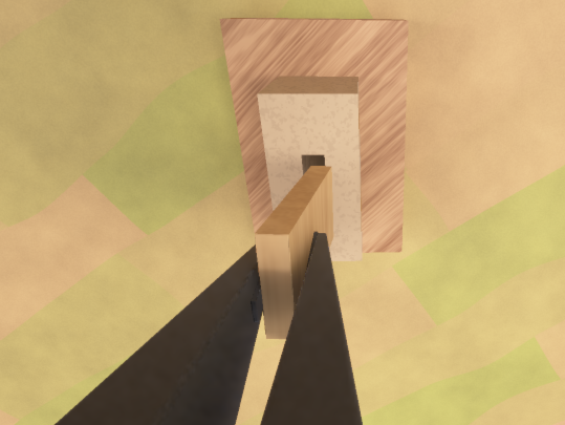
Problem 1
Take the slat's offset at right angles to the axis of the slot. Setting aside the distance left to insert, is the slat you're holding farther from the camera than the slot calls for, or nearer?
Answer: Nearer
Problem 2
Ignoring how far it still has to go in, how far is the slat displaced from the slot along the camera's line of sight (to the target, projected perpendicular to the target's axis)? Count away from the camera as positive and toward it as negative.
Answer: -2 mm
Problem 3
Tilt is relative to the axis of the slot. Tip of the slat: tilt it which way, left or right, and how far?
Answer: 5.4° to the left
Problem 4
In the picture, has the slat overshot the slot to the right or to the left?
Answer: It has overshot to the right.
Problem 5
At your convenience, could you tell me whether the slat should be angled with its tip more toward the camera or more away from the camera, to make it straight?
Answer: Toward
